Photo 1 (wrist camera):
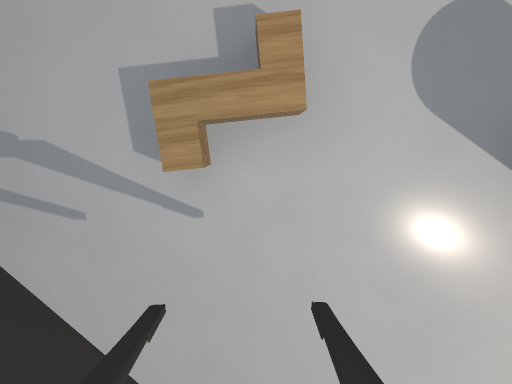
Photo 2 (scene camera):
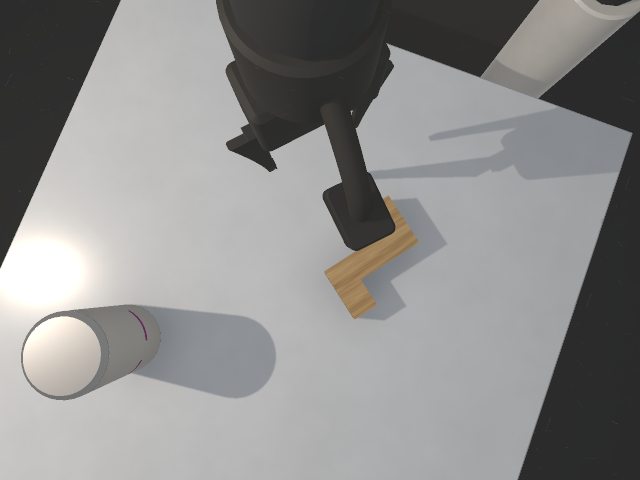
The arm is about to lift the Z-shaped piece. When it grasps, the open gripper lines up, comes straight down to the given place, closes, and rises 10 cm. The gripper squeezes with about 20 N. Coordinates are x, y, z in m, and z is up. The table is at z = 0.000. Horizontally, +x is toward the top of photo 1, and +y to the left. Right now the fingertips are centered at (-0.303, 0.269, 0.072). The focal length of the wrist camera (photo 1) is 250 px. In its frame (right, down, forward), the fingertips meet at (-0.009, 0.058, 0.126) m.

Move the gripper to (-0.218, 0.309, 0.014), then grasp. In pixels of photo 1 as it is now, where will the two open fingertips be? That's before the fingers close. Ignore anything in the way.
(129, 137) and (238, 135)

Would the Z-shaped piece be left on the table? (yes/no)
no

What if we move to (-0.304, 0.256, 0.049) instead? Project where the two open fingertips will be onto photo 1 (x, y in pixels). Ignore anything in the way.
(200, 285) and (324, 283)

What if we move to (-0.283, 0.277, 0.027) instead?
(175, 237) and (285, 236)
